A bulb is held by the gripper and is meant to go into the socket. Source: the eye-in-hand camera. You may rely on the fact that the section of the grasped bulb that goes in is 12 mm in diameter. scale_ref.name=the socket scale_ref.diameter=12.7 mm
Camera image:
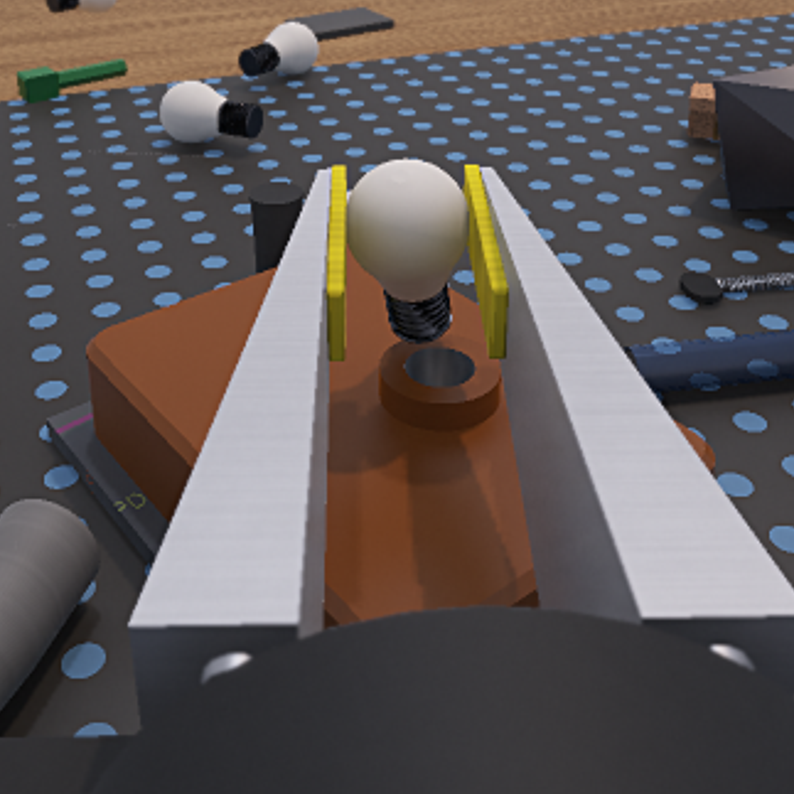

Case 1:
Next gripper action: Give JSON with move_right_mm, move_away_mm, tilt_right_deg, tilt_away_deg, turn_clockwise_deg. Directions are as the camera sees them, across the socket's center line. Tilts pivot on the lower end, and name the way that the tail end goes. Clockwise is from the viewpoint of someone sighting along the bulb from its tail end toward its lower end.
{"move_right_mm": 3.7, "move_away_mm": -8.6, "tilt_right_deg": 6, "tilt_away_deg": 19, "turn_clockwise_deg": 0}
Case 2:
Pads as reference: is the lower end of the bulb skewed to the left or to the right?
right
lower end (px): [420, 320]
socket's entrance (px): [440, 366]
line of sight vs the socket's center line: 56°
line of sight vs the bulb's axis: 40°
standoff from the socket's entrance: 4.3 mm
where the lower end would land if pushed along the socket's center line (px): [420, 339]
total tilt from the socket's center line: 20°
